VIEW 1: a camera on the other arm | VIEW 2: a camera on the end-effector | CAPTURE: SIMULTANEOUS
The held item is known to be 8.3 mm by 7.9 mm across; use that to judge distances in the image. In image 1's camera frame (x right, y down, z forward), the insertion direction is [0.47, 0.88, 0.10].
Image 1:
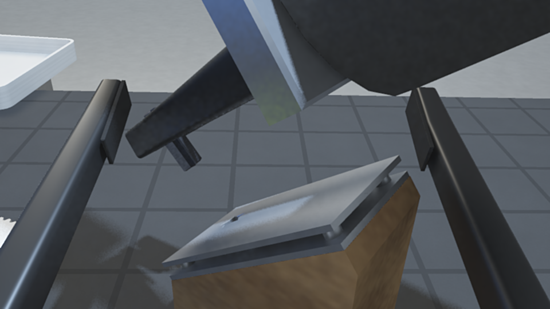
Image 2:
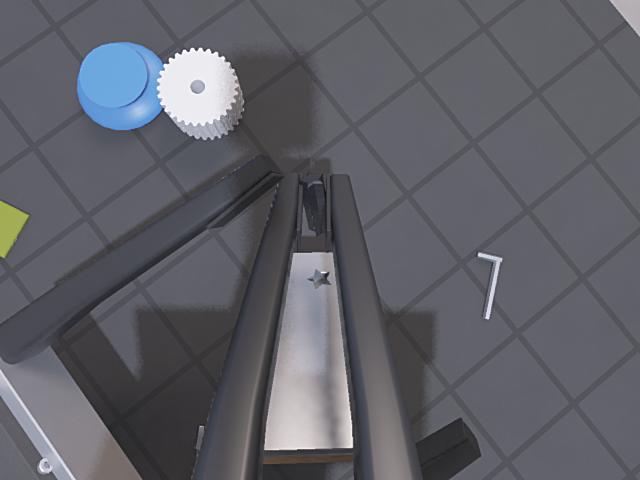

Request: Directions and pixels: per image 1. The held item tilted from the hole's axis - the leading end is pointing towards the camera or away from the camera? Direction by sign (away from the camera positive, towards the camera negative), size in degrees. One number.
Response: 5.2

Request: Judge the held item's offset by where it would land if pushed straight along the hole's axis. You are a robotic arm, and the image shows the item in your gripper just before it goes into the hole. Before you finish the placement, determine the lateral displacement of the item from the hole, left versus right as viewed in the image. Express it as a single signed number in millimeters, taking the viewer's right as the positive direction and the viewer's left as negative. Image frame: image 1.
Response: -3 mm

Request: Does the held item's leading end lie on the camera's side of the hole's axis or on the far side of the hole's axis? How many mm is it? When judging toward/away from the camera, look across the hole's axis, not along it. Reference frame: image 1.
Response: Far side, 3 mm

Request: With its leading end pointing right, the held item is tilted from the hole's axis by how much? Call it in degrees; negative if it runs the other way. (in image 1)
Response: 6.5

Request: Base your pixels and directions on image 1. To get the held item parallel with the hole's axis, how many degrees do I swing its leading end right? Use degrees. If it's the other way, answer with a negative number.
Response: -6.5

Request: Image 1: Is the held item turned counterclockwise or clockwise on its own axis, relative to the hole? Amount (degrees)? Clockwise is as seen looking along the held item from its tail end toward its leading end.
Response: Clockwise, 2.4 deg
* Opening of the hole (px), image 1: [231, 220]
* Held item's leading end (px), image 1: [192, 165]
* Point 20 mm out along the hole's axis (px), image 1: [204, 172]
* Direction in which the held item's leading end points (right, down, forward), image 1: [0.55, 0.81, 0.21]
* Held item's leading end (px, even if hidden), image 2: [320, 229]
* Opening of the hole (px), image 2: [319, 278]
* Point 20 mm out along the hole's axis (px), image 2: [320, 245]
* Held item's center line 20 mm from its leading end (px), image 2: [313, 189]
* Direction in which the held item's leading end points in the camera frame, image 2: [0.12, 0.66, 0.74]
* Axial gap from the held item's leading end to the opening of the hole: 24 mm
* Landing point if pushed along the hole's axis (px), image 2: [319, 269]
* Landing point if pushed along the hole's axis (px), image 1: [224, 222]

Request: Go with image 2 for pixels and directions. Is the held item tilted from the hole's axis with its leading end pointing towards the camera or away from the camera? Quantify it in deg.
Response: Away, 0.8 deg
